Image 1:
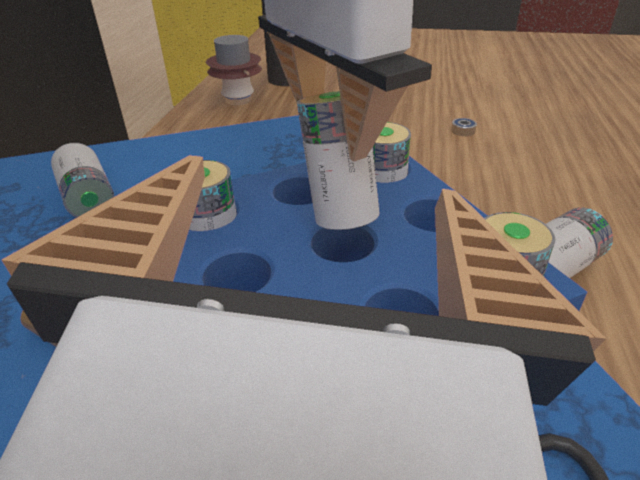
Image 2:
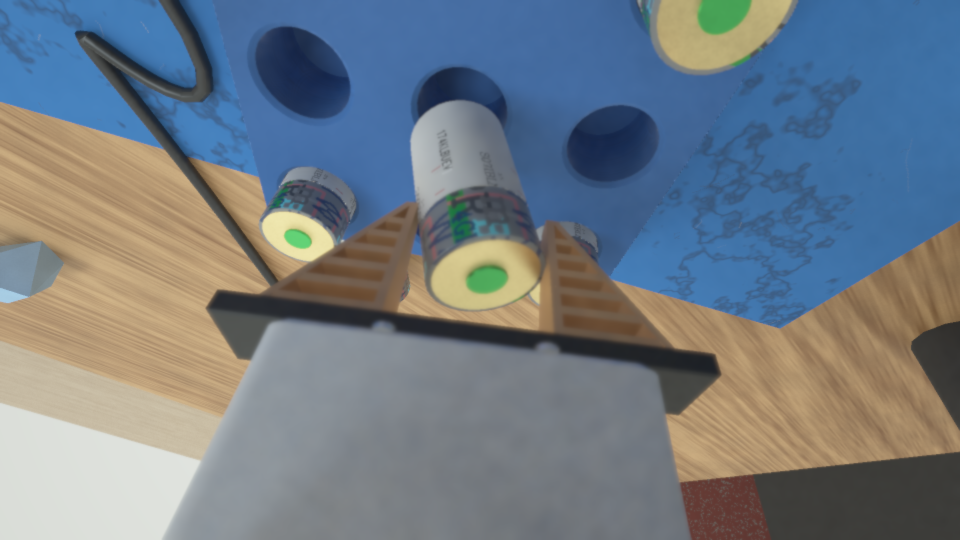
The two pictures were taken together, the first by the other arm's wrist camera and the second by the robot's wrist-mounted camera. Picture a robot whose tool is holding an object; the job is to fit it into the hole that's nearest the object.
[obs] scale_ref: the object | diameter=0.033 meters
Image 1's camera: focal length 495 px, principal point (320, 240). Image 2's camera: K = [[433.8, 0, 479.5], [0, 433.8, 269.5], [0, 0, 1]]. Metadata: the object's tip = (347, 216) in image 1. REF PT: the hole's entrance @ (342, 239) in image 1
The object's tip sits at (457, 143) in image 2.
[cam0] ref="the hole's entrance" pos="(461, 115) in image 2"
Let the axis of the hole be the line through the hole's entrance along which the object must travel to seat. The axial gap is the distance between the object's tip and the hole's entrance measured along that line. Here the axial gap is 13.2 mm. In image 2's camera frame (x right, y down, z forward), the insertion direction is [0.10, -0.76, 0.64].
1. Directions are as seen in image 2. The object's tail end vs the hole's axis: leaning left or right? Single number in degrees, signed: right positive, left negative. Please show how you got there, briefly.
Tip at (457, 143)
50 mm back along its center line: (480, 247)
If it were straight, that would be at (433, 245)
The difference has a component of 45.8 px right
At about 3.54 px/mm, that's 45.8 / 3.54 = 12.9 mm
Its tail end leans asin(12.9 / 50) = 15° that way, so its tip points left
Answer: +15
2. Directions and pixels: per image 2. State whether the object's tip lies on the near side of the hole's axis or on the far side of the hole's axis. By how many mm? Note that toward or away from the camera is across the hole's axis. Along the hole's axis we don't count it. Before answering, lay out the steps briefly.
Image 2: tip at (457, 143), hole at (461, 115)
Image 1: tip at (347, 216), hole at (342, 239)
Let g be the gap along the axis, d the offset away from image 2's camera, and s the offset to the right in image 2
s ≈ 1.0 mm
In image 2 it looks 9.4 mm out along the axis: 0.52 g + 0.85 d = 9.4
In image 1 it looks 11.8 mm out along the axis: 0.8 g + 0.24 d + 0.55 s = 11.8
Solving: g = 13.2 mm, d = 3.0 mm
Answer: far side, 3.0 mm
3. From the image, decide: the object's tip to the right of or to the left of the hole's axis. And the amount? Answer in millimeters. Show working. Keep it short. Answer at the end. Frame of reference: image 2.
Tip at (457, 143), hole at (461, 115)
Gap along the axis ≈ 13.2 mm
Pushed straight in, it lands at (462, 122)
Its miss has a component of 2.8 px right
Scale that way ≈ 2.71 px/mm
Offset = 2.8 / 2.71 = 1.0 mm
Answer: right, 1.0 mm
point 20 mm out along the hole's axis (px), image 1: (343, 208)
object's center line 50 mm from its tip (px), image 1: (334, 119)
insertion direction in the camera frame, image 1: [0.02, 0.80, 0.60]
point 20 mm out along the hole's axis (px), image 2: (453, 146)
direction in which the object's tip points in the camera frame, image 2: [-0.16, -0.77, 0.61]
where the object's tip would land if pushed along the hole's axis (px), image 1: (347, 237)
